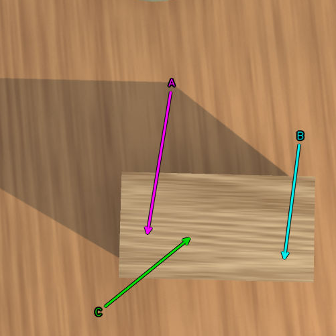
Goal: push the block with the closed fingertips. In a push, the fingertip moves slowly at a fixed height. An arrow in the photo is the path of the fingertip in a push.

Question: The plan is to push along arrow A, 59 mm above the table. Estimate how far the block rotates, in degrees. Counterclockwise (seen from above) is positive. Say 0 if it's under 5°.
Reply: 38
